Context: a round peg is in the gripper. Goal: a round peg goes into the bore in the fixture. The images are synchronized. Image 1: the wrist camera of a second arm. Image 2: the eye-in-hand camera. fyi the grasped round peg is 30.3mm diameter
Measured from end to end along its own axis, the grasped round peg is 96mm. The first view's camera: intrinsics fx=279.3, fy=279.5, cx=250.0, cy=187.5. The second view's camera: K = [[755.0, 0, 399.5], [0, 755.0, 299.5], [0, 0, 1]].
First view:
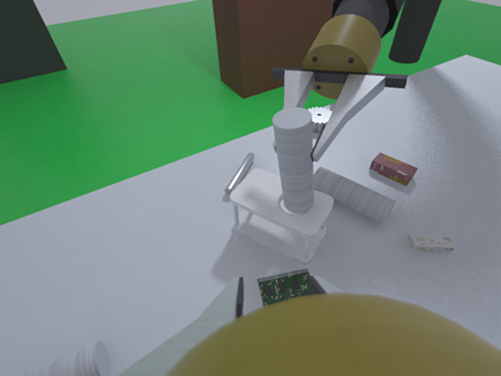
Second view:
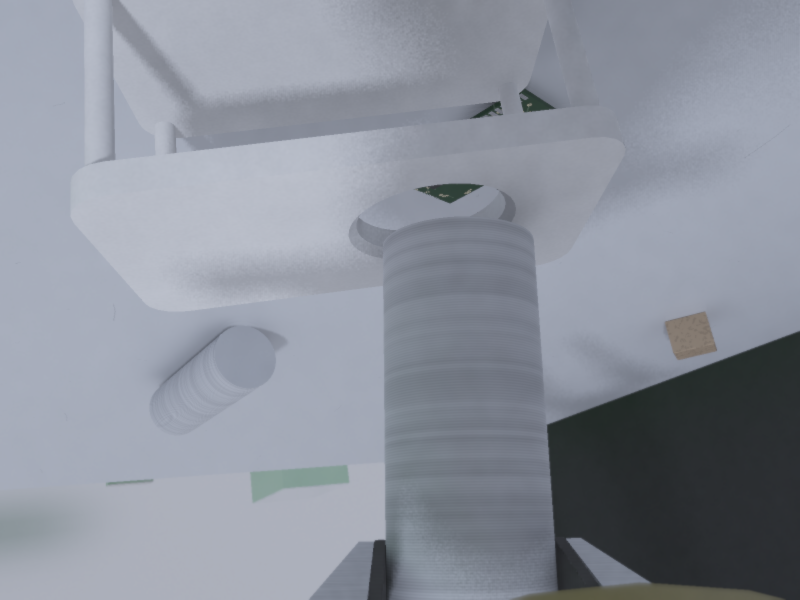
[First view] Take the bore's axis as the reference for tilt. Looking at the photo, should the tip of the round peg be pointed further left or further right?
It should be pointed further left.
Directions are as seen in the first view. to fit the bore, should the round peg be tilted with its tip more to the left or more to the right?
left
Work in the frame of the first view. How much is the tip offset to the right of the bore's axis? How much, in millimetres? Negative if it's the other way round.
4
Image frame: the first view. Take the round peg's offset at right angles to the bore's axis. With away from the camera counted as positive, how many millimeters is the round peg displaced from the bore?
-2 mm
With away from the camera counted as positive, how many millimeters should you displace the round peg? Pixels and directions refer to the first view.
2 mm
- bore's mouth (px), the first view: [294, 202]
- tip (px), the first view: [298, 201]
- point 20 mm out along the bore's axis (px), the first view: [296, 188]
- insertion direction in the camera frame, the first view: [0.03, 0.70, 0.71]
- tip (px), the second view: [457, 245]
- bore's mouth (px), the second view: [432, 225]
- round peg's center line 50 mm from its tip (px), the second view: [467, 501]
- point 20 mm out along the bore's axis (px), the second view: [448, 318]
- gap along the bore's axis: 5 mm
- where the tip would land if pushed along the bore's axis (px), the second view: [453, 224]
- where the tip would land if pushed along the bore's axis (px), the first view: [298, 204]
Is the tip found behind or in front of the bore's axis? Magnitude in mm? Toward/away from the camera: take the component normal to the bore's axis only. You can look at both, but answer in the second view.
behind, 1 mm
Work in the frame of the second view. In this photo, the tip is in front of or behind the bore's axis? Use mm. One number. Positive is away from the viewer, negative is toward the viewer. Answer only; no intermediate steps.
1
